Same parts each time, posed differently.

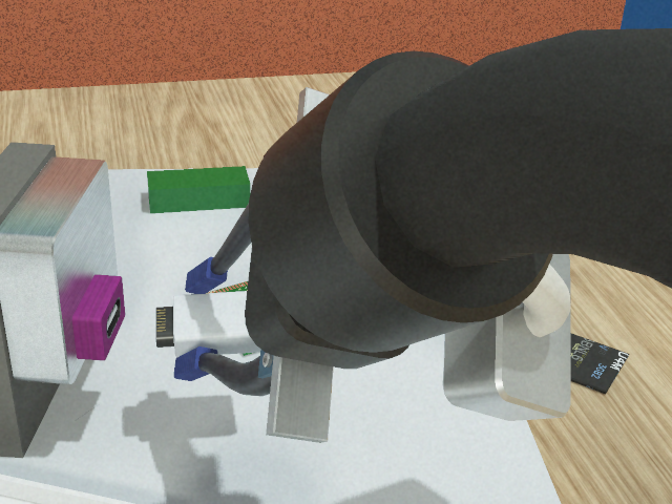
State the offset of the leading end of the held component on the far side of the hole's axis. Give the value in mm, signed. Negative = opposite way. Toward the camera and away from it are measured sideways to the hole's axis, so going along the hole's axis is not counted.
-0.1
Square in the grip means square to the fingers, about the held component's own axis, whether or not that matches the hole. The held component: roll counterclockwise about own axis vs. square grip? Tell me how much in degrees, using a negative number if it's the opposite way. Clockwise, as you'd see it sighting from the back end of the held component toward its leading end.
-30

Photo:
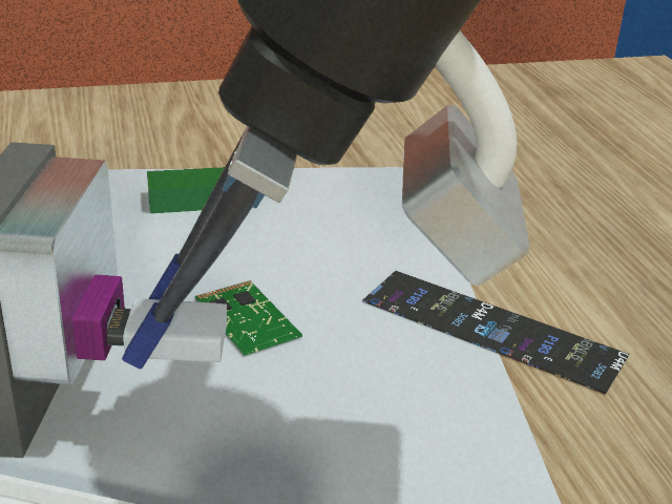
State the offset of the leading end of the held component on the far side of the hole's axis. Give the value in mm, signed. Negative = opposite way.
-8.3
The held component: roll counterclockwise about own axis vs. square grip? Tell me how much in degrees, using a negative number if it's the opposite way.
0

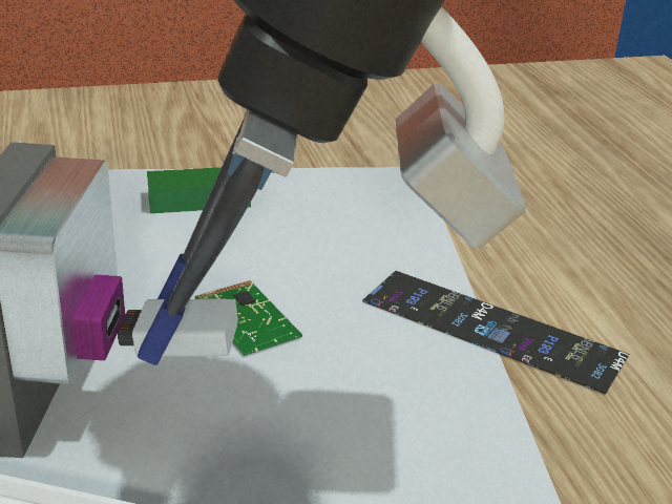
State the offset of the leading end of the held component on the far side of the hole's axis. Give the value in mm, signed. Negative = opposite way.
2.6
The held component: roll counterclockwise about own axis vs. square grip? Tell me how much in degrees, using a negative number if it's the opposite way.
2

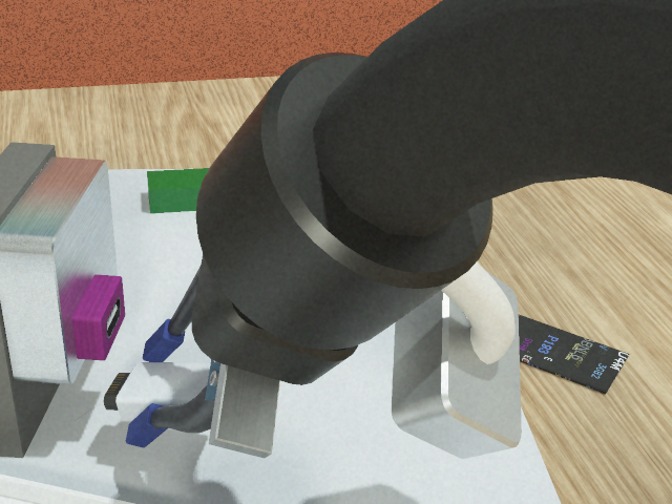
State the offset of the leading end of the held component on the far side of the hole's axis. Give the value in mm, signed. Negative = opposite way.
4.9
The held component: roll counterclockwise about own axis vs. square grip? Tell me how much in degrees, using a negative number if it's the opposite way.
-29

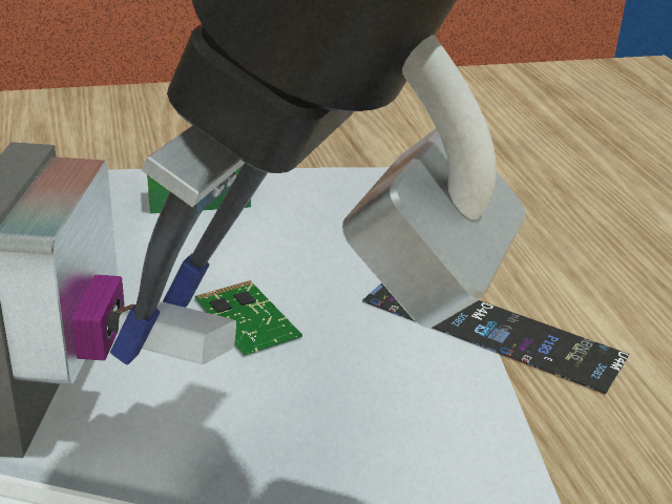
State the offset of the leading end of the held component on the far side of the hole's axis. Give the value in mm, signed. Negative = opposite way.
-8.8
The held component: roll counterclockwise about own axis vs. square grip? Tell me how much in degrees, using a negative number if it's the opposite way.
-18

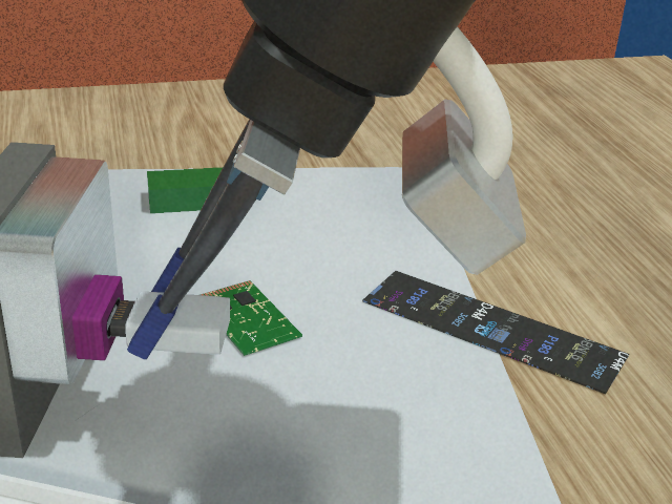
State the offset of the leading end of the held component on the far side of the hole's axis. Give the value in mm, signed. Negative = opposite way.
0.0
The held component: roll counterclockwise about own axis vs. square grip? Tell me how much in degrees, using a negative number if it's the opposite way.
0

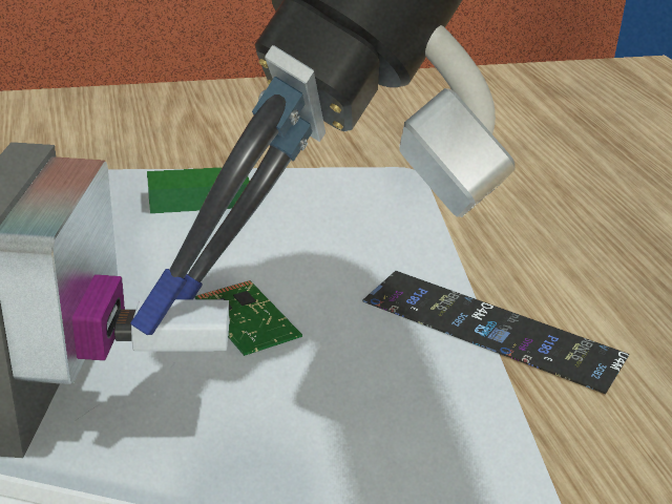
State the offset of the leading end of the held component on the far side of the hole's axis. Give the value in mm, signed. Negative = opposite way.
2.2
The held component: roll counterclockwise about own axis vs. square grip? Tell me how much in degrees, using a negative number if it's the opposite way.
26
